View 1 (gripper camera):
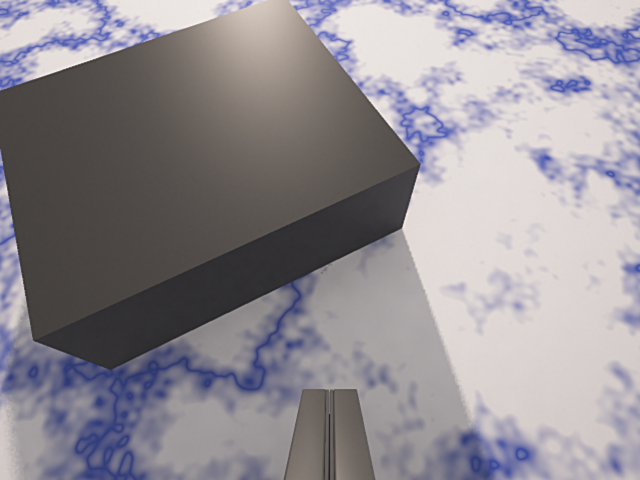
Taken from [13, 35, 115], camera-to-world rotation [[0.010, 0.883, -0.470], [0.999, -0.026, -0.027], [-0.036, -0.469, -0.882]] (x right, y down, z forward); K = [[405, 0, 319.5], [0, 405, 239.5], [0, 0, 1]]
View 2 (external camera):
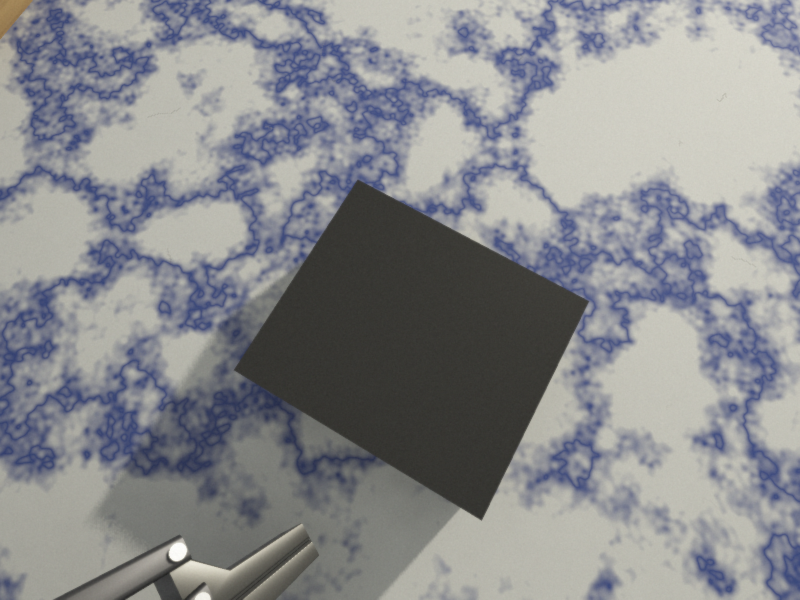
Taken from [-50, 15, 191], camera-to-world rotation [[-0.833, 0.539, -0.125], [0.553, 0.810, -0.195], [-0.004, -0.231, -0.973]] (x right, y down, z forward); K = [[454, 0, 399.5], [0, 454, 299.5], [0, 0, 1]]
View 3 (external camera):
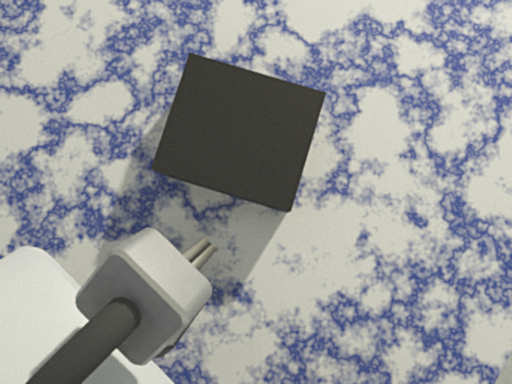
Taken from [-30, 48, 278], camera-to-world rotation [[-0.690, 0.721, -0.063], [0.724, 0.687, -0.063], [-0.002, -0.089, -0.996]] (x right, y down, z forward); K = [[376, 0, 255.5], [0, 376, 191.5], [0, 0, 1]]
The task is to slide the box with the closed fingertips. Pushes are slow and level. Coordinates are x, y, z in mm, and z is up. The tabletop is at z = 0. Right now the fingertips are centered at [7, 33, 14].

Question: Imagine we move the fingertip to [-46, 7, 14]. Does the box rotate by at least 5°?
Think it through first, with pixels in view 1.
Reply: The push goes from [330, 423] to [235, 226].
In view 1, it goes mostly up.
The center of mass is at [205, 164]. Projected to the push's height, it's at [207, 168].
The push's line passes through the center of mass.
Pushing up, through the center of mass, slides it with almost no turn.
Answer: No
